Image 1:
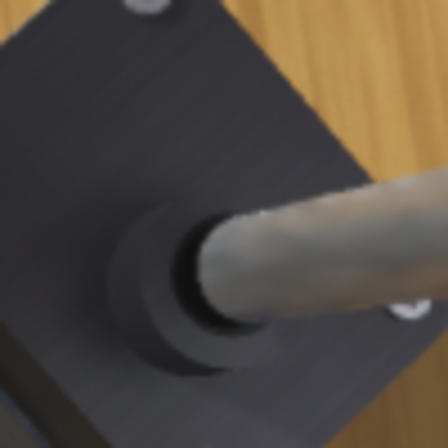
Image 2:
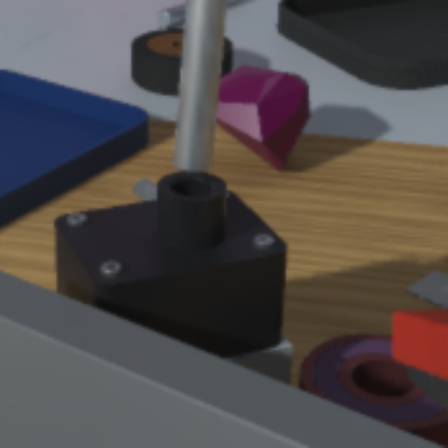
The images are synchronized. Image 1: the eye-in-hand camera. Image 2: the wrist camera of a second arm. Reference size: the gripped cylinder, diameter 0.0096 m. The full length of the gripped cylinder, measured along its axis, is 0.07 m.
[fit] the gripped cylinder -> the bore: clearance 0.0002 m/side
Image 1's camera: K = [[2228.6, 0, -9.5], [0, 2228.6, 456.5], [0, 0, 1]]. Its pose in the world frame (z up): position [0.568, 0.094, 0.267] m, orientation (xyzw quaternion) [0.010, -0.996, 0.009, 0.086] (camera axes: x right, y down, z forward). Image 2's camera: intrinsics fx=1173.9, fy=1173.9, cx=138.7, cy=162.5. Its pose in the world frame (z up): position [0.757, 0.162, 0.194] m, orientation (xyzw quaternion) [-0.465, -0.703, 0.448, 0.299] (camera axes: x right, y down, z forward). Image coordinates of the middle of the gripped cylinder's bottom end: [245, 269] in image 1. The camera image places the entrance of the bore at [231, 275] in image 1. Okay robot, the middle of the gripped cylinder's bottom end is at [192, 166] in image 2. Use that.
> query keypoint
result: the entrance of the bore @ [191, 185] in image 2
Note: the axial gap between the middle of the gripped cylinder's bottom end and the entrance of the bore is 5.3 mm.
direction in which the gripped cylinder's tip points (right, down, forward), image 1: [-0.27, -0.01, 0.96]
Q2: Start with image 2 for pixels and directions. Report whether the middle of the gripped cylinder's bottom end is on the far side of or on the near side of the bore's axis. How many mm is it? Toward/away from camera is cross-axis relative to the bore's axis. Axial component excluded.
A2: near side, 0.1 mm
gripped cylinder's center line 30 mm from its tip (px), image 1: [391, 243]
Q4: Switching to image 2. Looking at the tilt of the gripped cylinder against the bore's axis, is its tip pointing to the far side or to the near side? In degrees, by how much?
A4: near side, 5°
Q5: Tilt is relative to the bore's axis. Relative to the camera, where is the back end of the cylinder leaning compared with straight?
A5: Away from the camera
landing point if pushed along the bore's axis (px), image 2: [191, 186]
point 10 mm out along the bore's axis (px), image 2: [192, 148]
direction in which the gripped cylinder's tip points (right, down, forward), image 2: [-0.07, 0.94, 0.34]
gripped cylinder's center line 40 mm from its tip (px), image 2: [206, 6]
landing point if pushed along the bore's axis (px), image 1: [229, 275]
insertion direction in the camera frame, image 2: [0.00, 0.91, 0.42]
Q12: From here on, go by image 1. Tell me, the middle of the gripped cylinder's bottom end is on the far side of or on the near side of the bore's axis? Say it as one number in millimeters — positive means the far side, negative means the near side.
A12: -0.1
